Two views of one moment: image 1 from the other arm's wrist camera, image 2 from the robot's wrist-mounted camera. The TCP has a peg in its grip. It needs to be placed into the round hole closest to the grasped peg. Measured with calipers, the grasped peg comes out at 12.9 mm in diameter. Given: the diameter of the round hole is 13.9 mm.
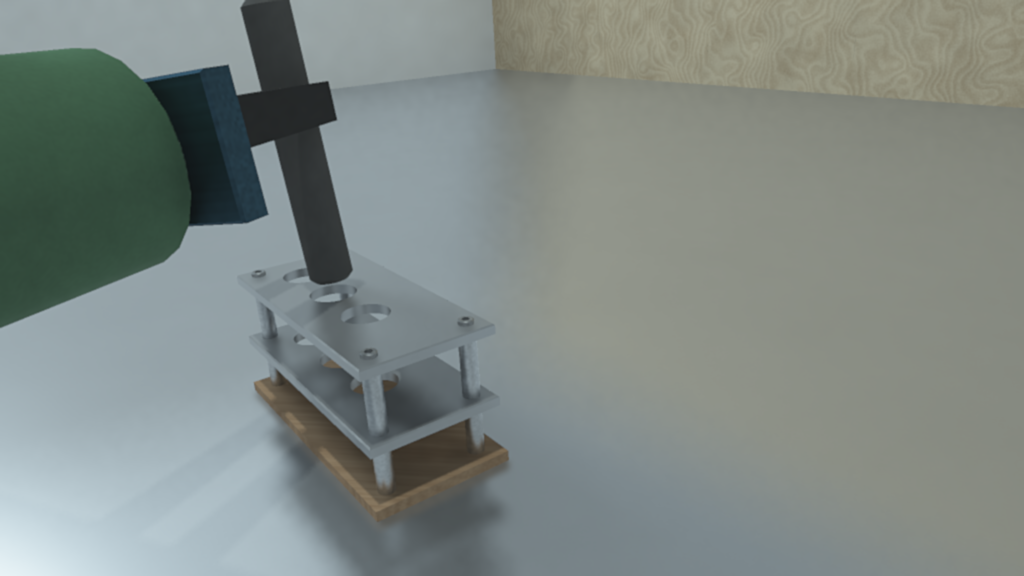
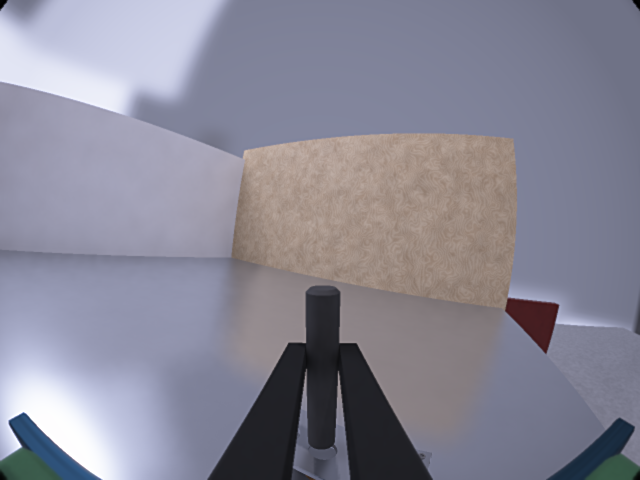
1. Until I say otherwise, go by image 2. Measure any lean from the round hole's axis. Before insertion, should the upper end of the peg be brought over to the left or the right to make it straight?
right
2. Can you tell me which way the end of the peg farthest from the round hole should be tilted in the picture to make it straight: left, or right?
Right
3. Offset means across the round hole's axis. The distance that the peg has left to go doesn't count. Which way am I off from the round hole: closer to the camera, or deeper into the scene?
Deeper into the scene.
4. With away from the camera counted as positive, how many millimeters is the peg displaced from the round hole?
1.9 mm
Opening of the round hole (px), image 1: [333, 292]
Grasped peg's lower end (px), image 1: [332, 279]
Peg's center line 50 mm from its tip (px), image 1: [290, 109]
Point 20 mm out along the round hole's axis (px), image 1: [323, 228]
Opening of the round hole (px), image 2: [323, 449]
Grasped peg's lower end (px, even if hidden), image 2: [321, 442]
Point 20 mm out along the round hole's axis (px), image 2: [328, 422]
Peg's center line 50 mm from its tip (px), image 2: [322, 358]
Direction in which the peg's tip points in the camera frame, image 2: [-0.01, 1.00, 0.00]
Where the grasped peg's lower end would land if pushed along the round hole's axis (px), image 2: [320, 446]
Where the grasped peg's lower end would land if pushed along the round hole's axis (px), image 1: [334, 290]
